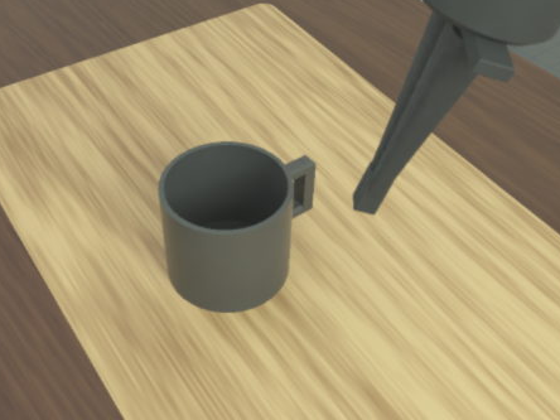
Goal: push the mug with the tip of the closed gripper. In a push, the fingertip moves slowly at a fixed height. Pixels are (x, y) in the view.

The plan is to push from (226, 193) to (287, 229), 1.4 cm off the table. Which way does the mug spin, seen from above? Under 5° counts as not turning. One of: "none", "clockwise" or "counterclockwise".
clockwise
